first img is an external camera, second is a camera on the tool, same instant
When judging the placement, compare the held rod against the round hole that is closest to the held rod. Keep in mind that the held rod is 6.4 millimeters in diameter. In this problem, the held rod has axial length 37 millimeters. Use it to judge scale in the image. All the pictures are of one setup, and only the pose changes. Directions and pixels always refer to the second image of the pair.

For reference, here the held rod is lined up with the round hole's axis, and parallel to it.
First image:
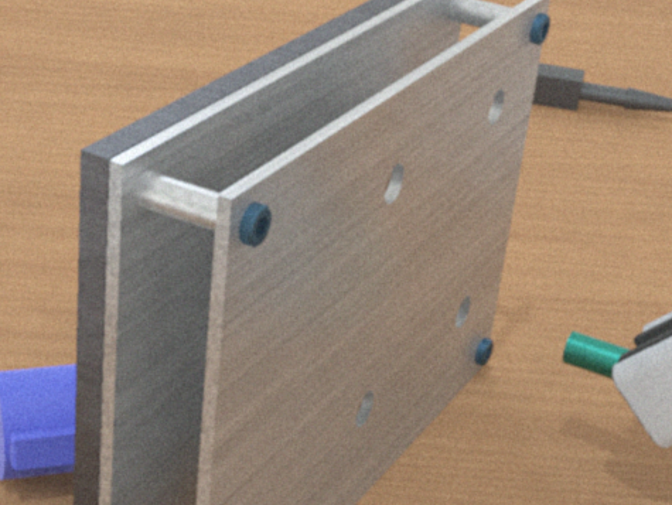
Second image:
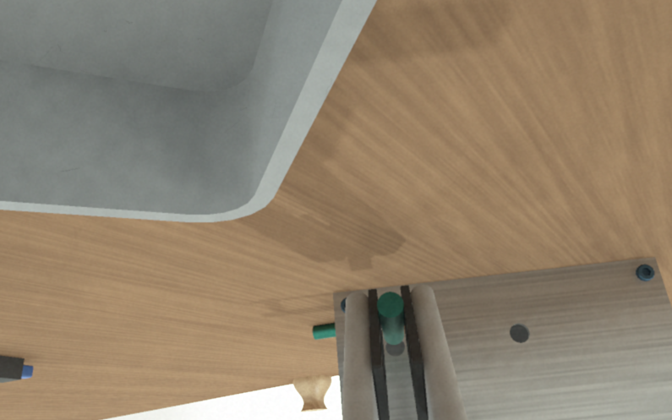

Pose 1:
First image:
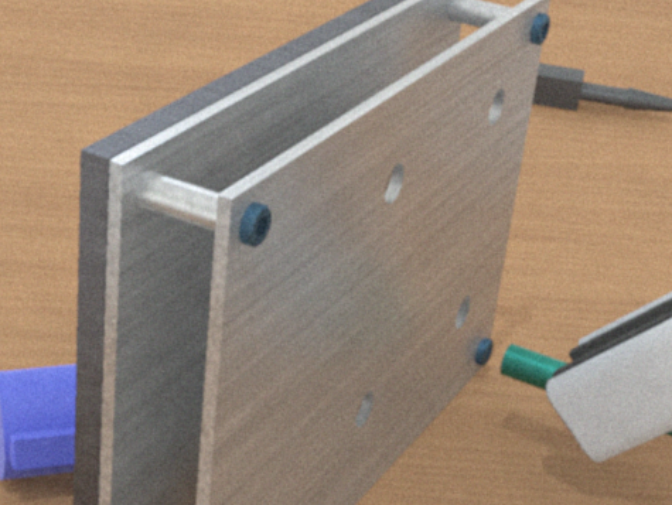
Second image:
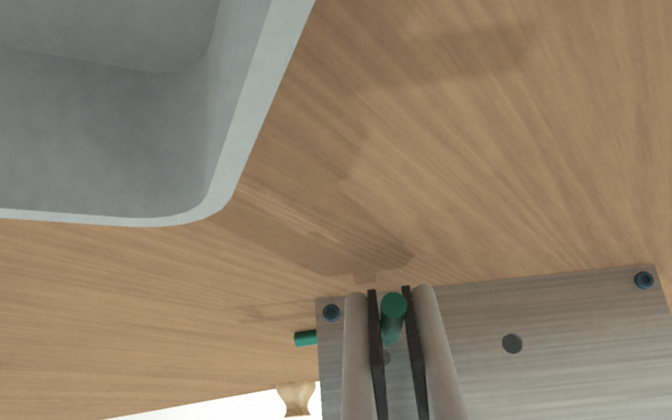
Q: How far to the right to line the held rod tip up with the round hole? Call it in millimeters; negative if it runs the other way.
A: -3

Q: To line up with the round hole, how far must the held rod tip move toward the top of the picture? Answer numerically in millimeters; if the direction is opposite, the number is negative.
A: -5
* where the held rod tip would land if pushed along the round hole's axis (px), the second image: (389, 341)
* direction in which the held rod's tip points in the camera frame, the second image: [0.02, 0.38, 0.92]
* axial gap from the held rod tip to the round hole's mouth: 12 mm

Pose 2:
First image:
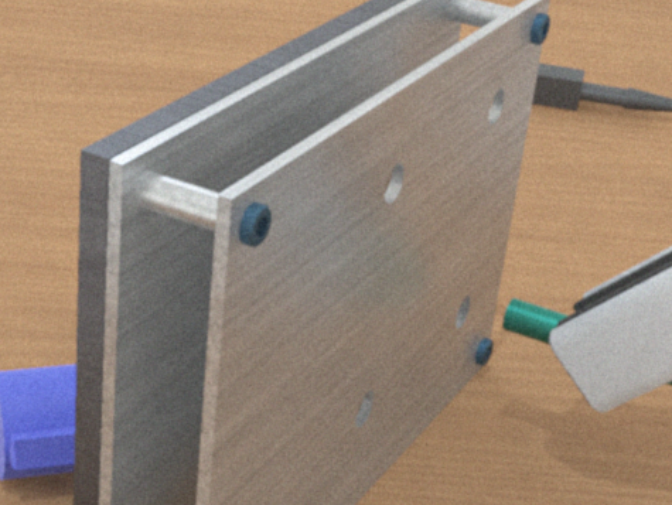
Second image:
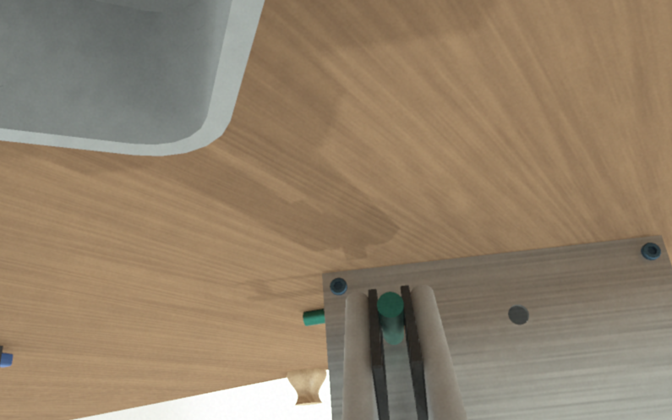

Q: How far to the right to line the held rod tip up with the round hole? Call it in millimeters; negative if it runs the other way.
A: -2

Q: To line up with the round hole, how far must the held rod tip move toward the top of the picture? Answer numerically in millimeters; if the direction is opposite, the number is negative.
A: 4
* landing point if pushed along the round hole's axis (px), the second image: (394, 340)
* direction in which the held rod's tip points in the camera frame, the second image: [0.08, 0.38, 0.92]
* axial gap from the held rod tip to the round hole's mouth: 10 mm
